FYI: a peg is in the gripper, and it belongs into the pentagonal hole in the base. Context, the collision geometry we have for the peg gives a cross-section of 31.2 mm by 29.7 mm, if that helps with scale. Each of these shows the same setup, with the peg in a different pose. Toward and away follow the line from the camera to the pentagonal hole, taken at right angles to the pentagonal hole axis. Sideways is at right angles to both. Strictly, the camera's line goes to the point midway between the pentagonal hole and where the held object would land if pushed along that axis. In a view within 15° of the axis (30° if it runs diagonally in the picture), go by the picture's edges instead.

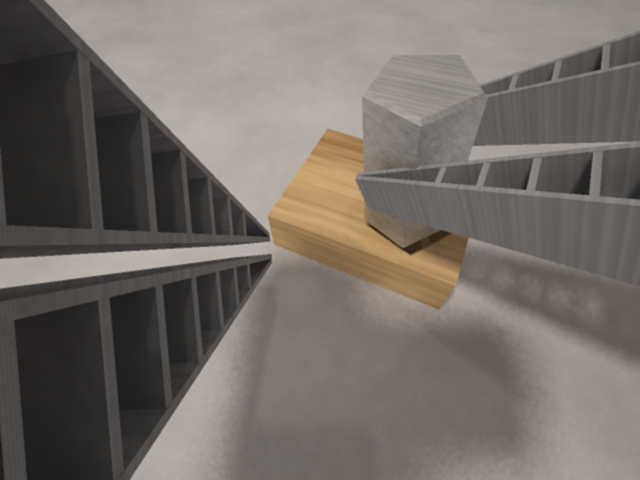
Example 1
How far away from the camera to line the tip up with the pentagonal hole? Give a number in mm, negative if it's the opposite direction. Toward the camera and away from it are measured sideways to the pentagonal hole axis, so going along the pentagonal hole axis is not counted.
2.7
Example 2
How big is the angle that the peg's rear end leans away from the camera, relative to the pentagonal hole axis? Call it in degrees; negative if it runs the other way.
-3.2
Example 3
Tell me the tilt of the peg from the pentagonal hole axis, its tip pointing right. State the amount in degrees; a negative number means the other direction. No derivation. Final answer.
5.4
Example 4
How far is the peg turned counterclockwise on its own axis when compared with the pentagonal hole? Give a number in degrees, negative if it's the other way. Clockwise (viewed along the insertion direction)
-4.5
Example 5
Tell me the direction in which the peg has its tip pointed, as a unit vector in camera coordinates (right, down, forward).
[0.12, 0.55, 0.83]

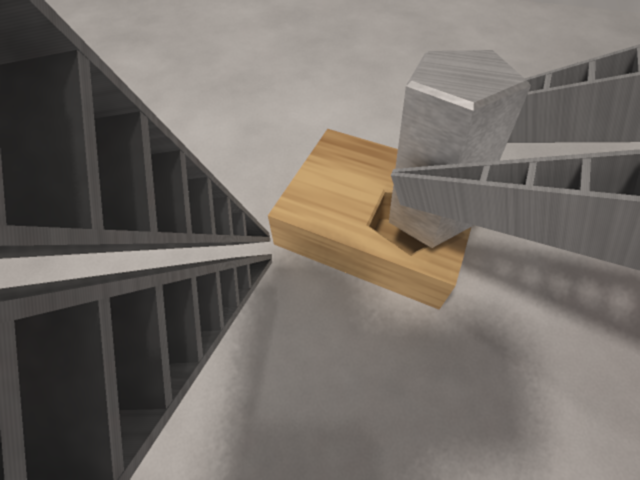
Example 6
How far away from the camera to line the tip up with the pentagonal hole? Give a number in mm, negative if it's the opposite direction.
0.1
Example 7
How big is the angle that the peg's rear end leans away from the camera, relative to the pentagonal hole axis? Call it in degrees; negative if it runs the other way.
2.0
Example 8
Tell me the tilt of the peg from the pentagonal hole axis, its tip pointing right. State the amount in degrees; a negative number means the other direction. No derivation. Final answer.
4.7
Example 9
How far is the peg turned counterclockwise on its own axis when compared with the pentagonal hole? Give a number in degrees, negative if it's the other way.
0.0
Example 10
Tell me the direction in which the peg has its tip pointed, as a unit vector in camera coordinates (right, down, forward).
[0.07, 0.62, 0.78]

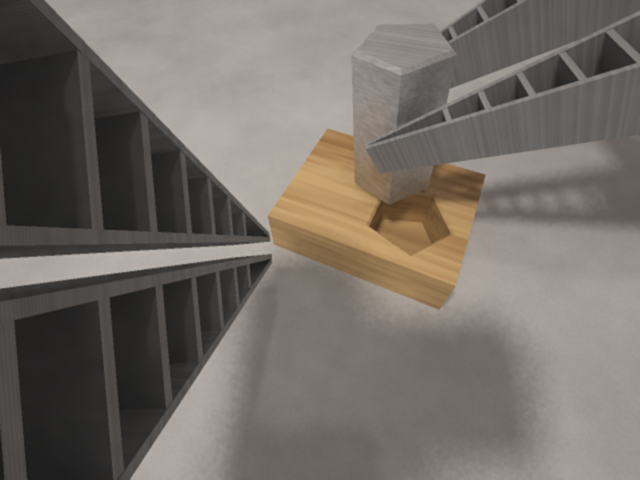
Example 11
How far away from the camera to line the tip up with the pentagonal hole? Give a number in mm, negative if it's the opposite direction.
-17.8
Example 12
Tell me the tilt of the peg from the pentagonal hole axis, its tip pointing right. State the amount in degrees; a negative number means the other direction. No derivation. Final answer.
5.2
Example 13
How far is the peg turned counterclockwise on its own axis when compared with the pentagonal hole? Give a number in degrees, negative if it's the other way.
-3.4
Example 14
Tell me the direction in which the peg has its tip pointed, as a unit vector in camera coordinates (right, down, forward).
[0.10, 0.58, 0.81]

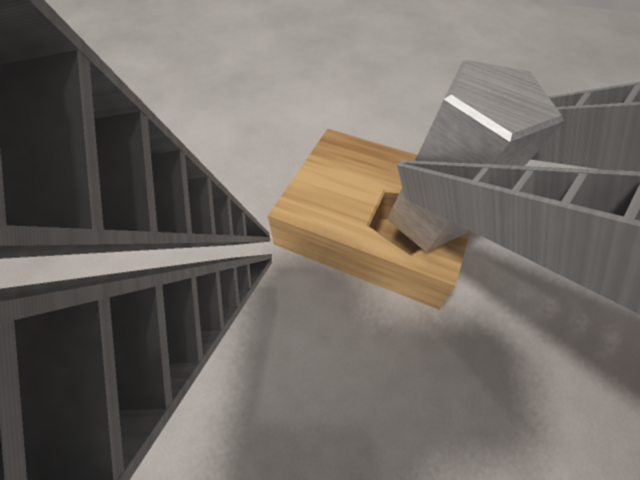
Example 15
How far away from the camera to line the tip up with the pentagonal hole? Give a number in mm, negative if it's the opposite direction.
0.1
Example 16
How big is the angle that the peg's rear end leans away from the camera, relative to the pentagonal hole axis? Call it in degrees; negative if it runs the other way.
-1.1
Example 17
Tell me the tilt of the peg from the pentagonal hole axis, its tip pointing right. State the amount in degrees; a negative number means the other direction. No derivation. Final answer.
-7.2
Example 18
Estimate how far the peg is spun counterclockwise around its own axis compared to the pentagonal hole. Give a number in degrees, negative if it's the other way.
-1.6
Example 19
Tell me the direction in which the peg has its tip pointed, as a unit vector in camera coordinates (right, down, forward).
[-0.10, 0.51, 0.86]
